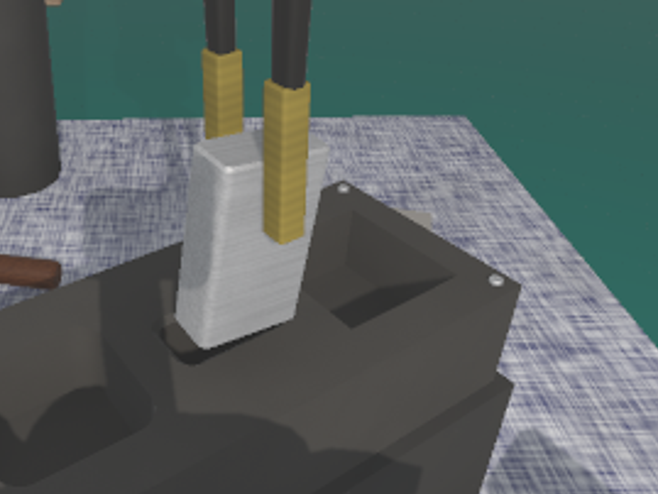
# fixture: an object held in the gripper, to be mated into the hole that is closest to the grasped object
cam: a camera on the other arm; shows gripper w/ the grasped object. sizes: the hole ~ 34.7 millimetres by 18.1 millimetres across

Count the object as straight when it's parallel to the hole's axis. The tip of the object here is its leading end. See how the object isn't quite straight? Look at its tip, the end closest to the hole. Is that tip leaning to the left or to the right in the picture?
Left
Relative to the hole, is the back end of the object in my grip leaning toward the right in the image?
Yes
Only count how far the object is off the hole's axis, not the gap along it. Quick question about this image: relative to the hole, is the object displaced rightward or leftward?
It's displaced rightward.
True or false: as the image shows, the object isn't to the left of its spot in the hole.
True
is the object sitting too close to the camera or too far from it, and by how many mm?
too close to the camera, 6.4 mm
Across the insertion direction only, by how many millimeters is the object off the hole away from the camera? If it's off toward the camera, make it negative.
-6.4 mm
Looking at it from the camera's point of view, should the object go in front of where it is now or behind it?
behind
